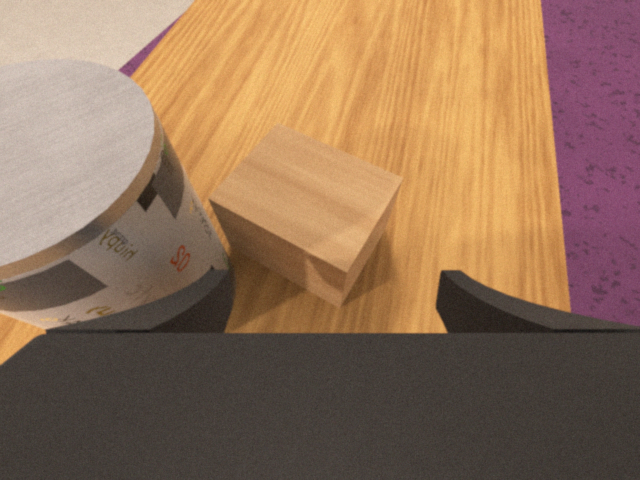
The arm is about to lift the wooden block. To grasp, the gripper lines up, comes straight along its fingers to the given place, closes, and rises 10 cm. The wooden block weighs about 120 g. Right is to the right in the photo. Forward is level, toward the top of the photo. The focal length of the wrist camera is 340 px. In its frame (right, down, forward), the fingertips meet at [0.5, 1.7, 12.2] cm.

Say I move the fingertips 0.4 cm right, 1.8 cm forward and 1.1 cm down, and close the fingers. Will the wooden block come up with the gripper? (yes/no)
no

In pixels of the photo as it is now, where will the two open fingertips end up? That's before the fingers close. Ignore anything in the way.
[250, 257] and [430, 257]
